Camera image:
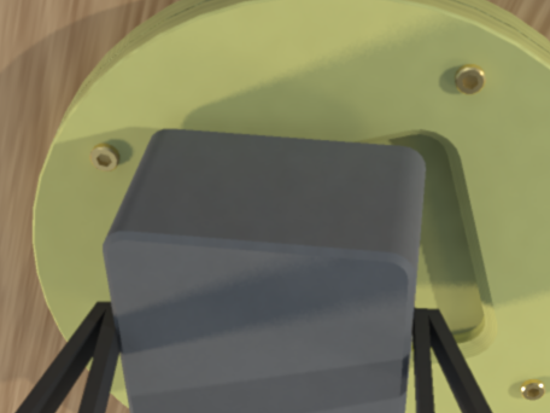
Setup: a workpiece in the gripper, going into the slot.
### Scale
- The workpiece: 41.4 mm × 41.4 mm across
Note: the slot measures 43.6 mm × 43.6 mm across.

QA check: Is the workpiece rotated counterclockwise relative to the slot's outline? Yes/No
No

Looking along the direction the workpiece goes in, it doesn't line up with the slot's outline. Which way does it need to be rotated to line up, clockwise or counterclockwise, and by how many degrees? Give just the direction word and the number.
counterclockwise 16

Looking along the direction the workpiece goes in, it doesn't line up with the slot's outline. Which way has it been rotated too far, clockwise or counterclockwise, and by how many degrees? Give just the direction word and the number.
clockwise 16

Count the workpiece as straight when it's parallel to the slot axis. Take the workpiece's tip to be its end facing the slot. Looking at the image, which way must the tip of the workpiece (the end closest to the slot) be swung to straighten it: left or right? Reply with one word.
left

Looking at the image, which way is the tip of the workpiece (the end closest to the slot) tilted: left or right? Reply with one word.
right

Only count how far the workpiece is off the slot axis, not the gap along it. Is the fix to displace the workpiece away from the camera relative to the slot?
Yes

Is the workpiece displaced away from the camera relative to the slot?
No

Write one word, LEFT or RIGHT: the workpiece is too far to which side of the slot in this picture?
LEFT

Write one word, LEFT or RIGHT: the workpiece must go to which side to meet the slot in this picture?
RIGHT

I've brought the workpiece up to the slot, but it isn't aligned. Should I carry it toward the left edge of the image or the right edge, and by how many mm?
The right edge, 8.4 mm
